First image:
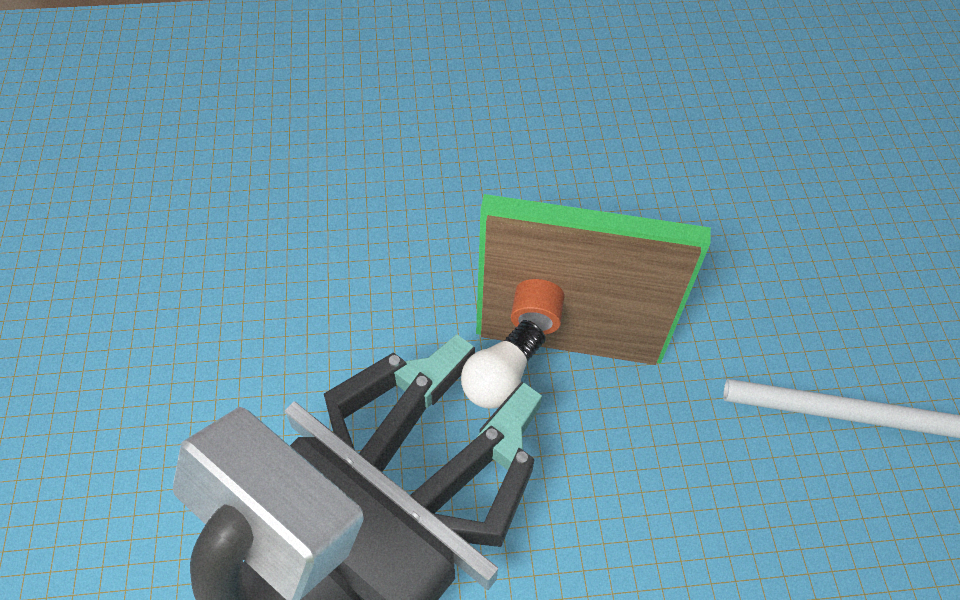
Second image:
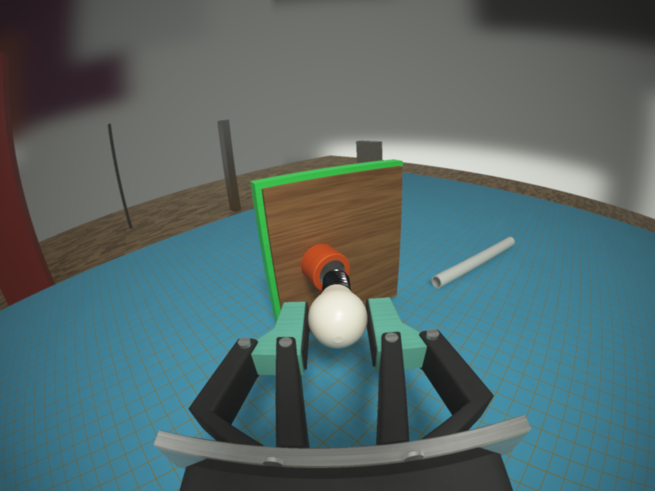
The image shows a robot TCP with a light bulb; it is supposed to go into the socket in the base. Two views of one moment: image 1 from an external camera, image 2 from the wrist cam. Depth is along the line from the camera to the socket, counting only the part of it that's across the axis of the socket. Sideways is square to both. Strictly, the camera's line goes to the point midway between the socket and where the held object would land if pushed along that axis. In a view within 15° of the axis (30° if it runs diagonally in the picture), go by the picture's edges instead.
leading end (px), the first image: [533, 330]
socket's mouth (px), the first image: [535, 321]
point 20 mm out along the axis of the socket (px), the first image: [528, 361]
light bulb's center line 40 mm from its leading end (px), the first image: [475, 395]
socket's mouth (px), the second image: [332, 273]
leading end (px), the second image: [335, 280]
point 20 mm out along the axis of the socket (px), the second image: [354, 291]
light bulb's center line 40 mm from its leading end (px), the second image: [338, 335]
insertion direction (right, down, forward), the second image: [-0.49, -0.34, 0.80]
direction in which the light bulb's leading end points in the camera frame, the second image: [0.00, -0.45, 0.89]
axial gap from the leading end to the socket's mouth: 3 mm
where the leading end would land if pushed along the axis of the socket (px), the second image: [332, 277]
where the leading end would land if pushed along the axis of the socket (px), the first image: [534, 324]
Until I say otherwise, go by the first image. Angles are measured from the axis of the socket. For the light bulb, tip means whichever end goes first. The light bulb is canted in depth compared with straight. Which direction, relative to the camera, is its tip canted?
Toward the camera
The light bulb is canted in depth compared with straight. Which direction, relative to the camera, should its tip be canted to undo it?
Away from the camera
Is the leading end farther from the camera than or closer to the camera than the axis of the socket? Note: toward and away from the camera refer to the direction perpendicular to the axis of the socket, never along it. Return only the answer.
farther
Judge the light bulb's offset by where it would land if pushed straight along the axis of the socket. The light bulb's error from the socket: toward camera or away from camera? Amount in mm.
Away from camera, 2 mm.
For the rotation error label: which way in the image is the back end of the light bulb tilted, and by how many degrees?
Left, 29.2°
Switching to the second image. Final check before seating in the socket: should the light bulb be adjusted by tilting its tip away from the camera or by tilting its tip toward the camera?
It should be adjusted by tilting its tip 17.9° toward the camera.
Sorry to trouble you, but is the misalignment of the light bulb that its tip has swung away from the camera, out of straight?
Yes
